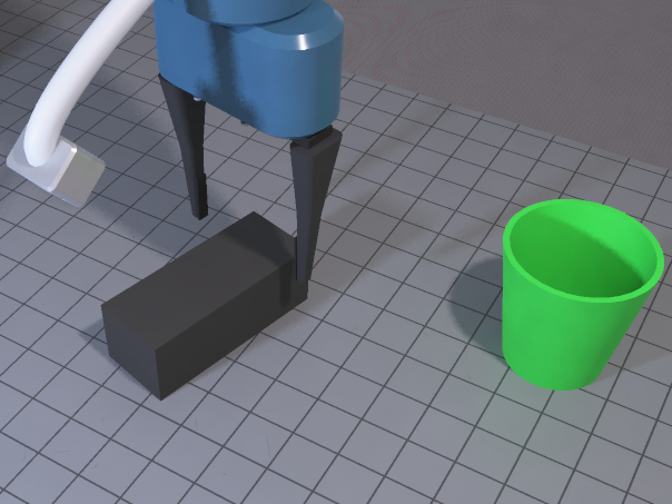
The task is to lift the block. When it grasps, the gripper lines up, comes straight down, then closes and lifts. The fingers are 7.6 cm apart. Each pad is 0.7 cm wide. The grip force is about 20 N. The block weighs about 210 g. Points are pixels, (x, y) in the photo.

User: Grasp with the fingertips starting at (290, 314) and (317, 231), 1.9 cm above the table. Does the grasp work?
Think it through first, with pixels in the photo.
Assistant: Way in: clear.
The fingers overlap it by 2.3 cm from their tips.
They only catch its edge, so the first finger pushes it aside.
Answer: No
